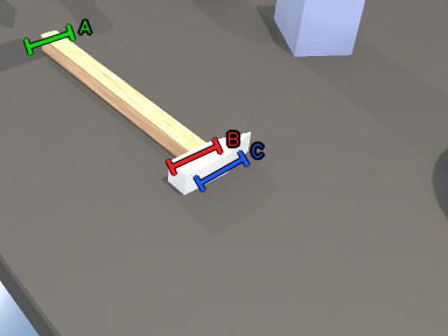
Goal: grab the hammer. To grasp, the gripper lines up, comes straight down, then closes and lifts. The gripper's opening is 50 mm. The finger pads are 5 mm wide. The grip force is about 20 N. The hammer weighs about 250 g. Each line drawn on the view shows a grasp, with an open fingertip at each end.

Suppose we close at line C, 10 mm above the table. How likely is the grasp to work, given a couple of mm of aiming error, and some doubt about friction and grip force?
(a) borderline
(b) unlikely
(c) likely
b
